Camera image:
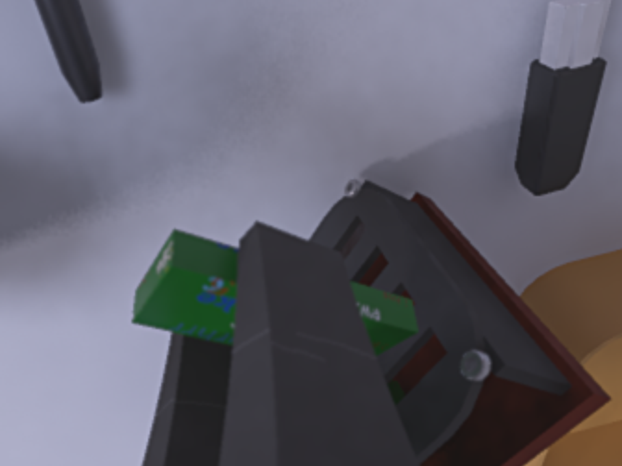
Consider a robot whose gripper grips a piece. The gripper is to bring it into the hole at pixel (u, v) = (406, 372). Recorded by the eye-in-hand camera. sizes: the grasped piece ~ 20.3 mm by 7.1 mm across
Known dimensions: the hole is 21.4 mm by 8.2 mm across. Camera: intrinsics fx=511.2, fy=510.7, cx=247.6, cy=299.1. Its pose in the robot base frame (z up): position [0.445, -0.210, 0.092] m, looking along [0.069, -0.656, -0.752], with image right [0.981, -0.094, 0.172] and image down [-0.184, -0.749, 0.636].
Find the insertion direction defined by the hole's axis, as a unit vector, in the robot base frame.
[0.83, -0.56, 0.00]

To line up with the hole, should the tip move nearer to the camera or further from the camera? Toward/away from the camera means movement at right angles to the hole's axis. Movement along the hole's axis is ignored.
Further

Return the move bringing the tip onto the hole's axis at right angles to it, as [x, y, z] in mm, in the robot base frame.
[-3.5, -5.3, 0.8]

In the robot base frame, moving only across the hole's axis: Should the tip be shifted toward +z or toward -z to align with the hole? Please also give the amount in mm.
+z, 1 mm

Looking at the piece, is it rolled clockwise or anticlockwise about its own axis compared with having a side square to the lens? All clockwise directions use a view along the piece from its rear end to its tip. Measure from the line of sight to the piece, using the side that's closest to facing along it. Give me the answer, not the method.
Anticlockwise

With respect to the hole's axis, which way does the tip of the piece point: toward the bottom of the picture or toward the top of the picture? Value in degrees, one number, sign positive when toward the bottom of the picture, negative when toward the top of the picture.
-2

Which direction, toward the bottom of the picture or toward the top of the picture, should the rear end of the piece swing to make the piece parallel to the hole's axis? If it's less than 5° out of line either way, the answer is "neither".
neither

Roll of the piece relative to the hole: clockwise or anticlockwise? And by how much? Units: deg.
Clockwise, 21°

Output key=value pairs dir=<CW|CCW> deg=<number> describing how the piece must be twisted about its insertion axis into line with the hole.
dir=CCW deg=21

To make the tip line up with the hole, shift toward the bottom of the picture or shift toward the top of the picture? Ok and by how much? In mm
Down, 6 mm

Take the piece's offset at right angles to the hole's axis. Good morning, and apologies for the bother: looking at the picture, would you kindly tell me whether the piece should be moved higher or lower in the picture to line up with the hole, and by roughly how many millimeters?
Lower, by 6 mm
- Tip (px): (380, 337)
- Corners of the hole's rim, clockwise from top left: (430, 326), (447, 353), (384, 416), (371, 389)
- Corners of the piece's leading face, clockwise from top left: (348, 341), (412, 300), (419, 332), (352, 370)
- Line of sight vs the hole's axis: 46°

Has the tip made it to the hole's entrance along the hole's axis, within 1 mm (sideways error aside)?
No
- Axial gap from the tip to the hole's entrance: 12 mm
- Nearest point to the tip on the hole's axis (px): (364, 360)
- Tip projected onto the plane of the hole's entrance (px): (423, 350)
